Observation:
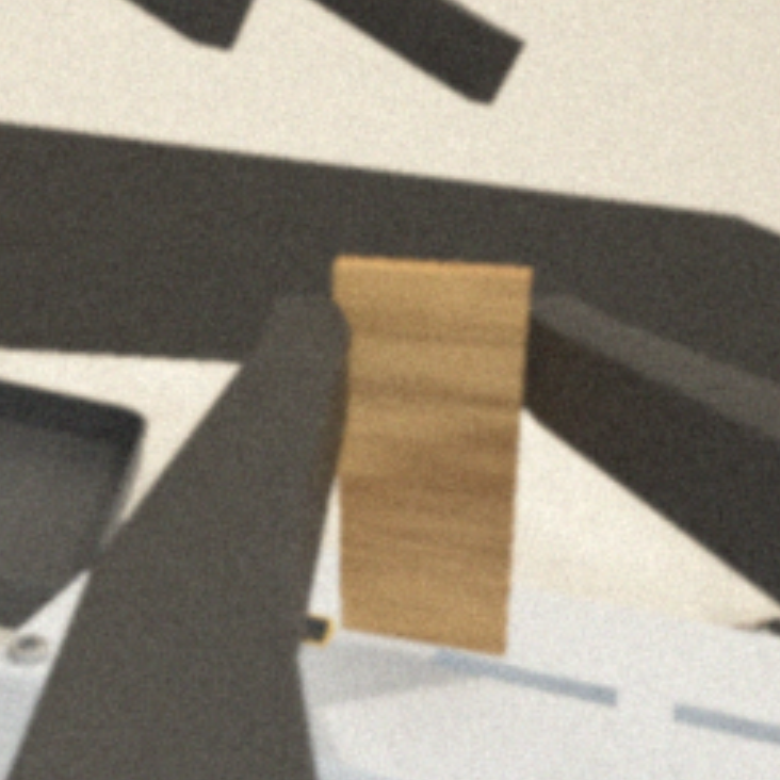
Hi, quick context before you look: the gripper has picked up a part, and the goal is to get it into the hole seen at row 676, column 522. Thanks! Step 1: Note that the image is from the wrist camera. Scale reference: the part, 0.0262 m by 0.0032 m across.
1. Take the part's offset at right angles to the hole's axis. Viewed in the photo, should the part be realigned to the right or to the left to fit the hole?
Right
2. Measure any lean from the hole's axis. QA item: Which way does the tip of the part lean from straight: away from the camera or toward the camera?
The tip leans 9.6° away from the camera.
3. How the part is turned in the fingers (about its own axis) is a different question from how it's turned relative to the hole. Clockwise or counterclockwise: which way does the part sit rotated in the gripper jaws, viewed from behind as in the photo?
Clockwise
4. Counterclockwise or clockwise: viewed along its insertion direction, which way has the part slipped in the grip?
It has slipped clockwise in the grip.
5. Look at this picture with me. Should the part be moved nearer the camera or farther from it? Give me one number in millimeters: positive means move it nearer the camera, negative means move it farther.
+2 mm
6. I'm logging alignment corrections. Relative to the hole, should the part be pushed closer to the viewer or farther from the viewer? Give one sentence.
It should be pushed closer to the viewer.
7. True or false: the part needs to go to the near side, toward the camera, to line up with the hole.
True
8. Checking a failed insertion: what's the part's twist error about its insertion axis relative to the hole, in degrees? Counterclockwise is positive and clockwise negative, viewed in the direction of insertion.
4.4°
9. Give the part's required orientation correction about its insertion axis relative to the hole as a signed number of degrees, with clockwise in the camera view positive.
4.4°
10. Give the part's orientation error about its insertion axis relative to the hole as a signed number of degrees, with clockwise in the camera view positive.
-4.4°
